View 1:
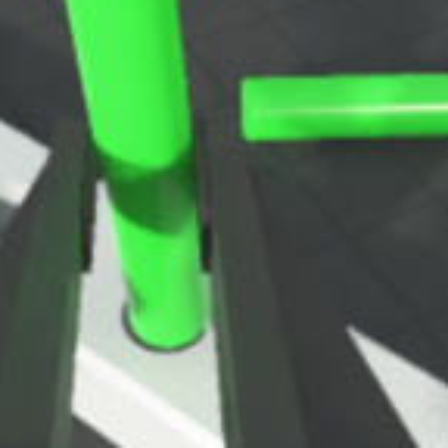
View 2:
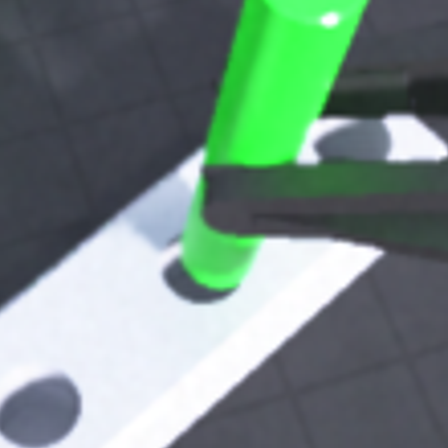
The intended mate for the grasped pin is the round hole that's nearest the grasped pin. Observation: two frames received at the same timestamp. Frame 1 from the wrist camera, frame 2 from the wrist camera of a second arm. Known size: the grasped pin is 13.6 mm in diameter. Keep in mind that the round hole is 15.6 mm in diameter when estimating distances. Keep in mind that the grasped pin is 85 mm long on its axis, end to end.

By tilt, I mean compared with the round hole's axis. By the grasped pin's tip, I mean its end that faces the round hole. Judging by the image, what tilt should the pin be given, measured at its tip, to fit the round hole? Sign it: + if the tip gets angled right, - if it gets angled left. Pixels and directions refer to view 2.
6°

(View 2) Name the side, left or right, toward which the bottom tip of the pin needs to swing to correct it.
right

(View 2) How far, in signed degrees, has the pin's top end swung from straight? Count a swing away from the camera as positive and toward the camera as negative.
-6°

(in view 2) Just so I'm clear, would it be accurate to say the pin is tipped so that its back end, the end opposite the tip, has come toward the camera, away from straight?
Yes

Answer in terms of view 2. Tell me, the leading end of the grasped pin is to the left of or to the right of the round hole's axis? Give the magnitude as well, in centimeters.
right, 0.25 cm
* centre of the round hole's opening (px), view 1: [165, 315]
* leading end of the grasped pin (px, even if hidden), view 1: [170, 312]
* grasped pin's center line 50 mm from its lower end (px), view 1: [140, 119]
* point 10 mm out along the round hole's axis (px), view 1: [165, 278]
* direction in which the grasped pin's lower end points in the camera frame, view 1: [0.10, 0.73, 0.67]
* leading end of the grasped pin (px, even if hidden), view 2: [217, 252]
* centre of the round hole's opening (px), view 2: [202, 265]
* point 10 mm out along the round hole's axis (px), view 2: [204, 238]
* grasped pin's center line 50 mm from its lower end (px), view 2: [264, 115]
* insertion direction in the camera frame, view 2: [-0.01, 0.46, 0.89]
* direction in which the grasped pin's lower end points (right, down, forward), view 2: [-0.10, 0.36, 0.93]
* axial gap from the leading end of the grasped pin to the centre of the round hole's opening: 0.42 cm
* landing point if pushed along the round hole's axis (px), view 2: [216, 263]
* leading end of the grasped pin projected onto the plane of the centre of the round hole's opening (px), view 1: [170, 327]
